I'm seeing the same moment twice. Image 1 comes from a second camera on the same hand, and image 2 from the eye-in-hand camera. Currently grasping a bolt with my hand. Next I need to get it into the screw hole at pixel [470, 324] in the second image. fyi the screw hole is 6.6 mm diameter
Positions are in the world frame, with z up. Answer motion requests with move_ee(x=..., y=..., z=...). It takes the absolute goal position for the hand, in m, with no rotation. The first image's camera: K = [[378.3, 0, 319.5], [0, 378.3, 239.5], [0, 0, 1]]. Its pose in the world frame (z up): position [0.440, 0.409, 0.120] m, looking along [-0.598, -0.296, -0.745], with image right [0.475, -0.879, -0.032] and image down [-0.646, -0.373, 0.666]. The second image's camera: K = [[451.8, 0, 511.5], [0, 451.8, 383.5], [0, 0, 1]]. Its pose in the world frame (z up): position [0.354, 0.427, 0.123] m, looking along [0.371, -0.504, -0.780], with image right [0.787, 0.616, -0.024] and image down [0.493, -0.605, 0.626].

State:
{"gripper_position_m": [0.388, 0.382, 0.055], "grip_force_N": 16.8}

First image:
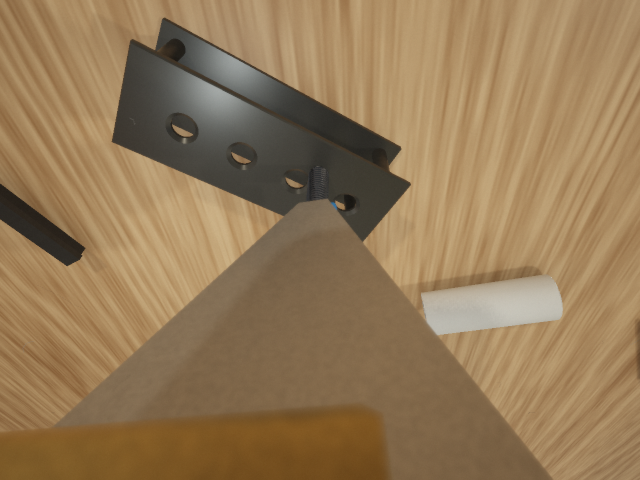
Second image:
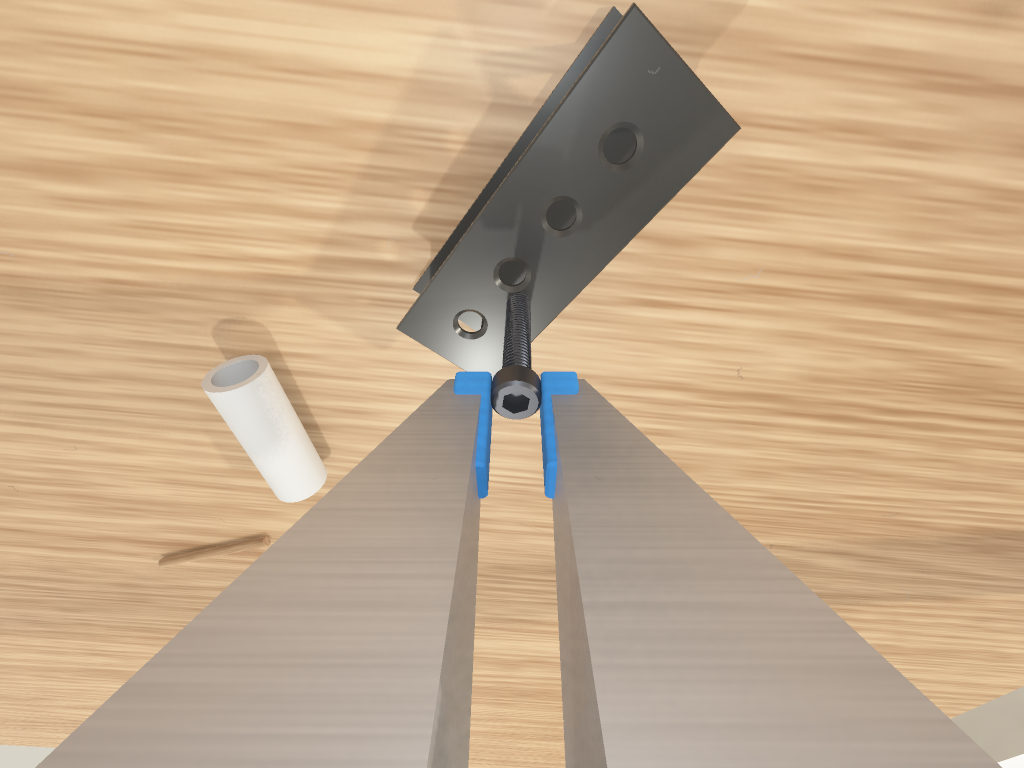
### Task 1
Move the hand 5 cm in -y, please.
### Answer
move_ee(x=0.388, y=0.332, z=0.055)
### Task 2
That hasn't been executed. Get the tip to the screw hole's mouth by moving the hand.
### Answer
move_ee(x=0.382, y=0.369, z=0.055)
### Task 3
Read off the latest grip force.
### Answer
16.8 N
